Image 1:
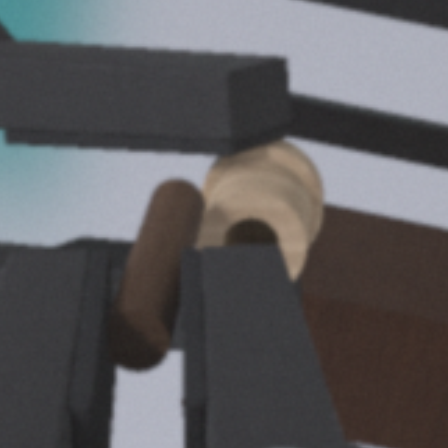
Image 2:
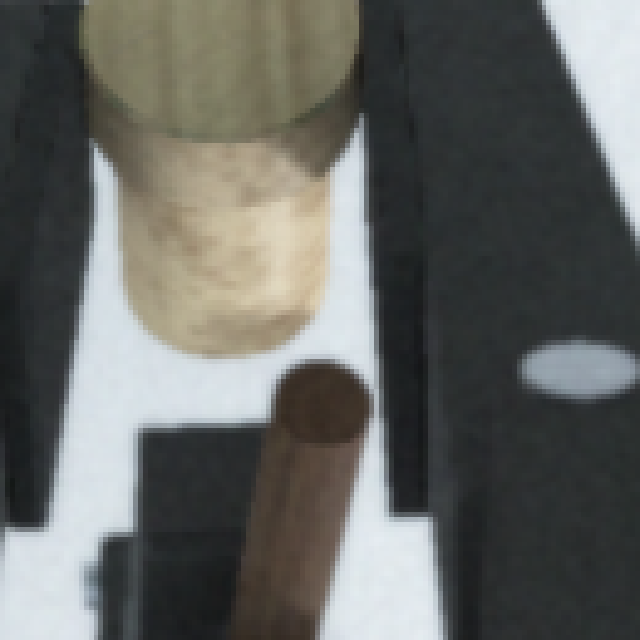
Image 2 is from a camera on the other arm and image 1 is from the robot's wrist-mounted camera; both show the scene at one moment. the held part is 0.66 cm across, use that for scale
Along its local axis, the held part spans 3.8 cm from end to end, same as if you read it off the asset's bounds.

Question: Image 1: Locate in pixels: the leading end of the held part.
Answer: (177, 204)
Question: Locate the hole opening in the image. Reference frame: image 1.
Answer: (251, 245)
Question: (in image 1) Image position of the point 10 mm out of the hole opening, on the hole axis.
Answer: (245, 269)
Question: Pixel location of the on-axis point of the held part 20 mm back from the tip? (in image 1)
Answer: (158, 269)
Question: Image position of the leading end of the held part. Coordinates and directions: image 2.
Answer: (323, 402)
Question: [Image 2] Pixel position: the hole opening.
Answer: (225, 274)
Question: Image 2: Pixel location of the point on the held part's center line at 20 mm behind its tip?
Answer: (290, 559)
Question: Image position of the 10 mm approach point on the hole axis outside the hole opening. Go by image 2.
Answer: (226, 361)
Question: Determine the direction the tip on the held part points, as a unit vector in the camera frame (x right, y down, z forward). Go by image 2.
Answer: [0.13, -0.56, -0.82]
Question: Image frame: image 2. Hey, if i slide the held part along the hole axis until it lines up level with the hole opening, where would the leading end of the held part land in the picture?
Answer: (324, 379)
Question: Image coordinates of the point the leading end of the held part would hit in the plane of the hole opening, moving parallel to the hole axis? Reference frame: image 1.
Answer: (180, 199)
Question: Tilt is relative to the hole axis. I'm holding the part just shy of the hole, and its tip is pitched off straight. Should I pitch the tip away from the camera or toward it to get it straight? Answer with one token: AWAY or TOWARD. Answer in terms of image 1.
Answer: AWAY
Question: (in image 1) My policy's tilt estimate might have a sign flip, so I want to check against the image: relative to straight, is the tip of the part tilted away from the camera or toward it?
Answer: The tip is tilted toward the camera.
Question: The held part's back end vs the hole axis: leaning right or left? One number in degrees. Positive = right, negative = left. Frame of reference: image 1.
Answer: 2
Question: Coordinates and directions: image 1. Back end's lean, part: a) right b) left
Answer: a
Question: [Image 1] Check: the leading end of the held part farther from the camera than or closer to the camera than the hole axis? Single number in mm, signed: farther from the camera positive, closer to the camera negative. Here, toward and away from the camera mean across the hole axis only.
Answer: -3
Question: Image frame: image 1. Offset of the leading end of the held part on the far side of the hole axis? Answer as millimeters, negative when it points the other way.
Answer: -3
